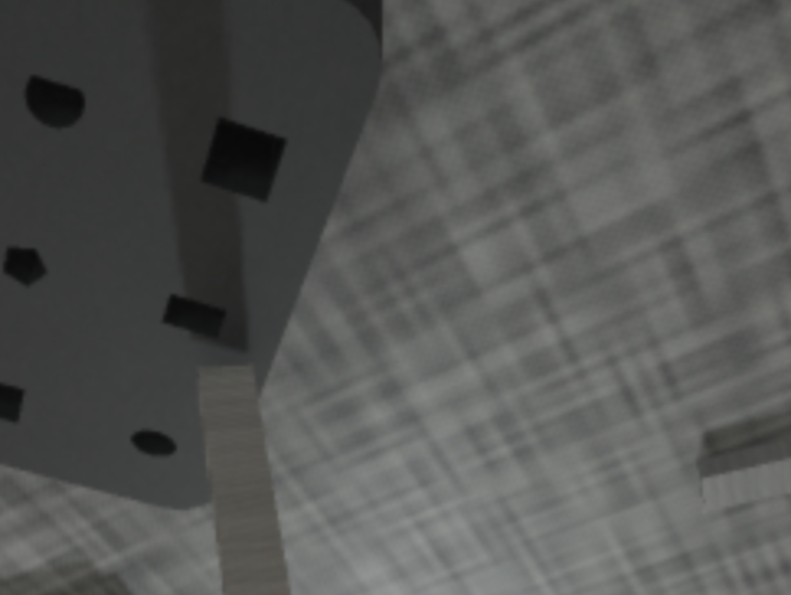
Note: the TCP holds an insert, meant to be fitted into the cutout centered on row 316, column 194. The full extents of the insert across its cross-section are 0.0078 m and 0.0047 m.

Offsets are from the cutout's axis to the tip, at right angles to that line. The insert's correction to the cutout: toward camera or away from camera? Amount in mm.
Toward camera, 7.1 mm.
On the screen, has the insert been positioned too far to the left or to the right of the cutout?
It has been positioned too far to the right.
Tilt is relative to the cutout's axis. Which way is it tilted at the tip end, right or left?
left
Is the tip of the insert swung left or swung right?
It's swung left.
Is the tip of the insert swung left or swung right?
It's swung left.
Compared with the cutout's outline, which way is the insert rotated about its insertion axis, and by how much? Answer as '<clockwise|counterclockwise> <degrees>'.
counterclockwise 16.6
